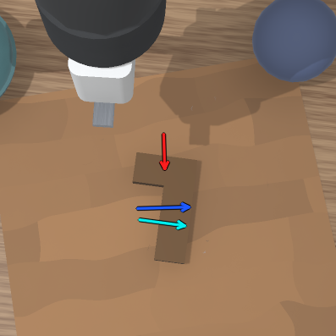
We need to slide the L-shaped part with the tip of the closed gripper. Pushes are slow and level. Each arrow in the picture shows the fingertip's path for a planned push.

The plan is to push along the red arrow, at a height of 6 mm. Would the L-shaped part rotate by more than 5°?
No
